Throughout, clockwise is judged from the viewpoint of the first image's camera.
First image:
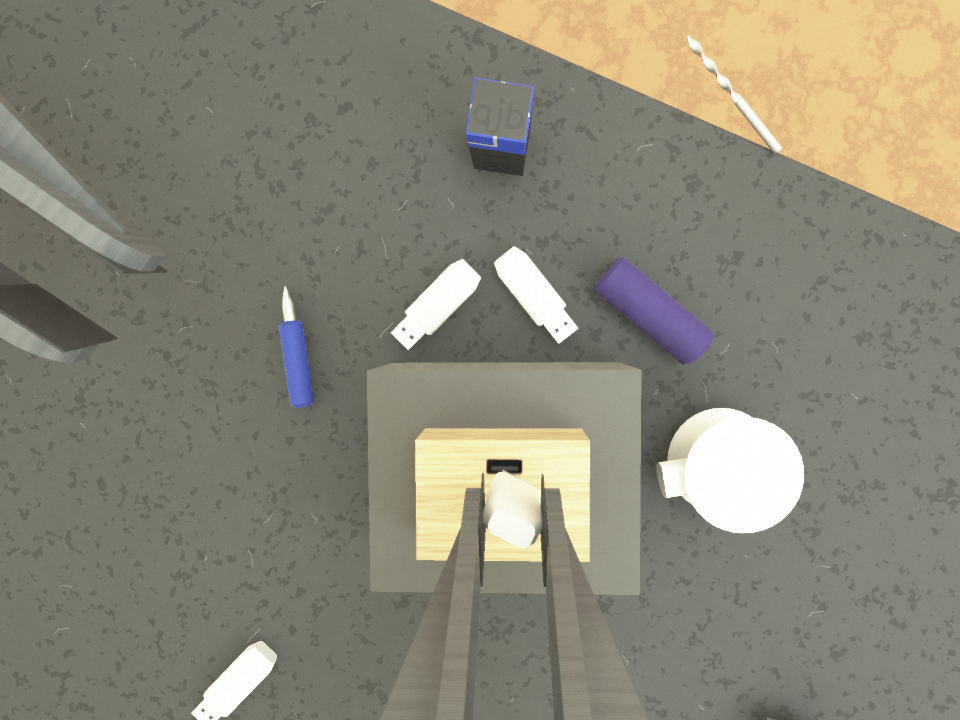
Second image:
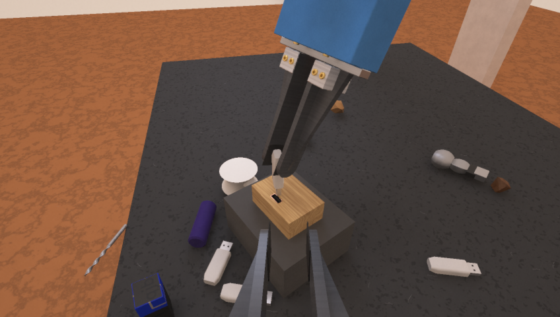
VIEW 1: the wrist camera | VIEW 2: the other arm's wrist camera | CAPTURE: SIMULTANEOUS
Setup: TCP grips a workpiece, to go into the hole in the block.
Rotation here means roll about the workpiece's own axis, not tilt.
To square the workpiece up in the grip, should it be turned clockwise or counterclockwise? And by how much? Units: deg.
Counterclockwise, 26°
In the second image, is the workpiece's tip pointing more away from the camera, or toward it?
Away
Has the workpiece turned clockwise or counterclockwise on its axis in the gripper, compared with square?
Clockwise
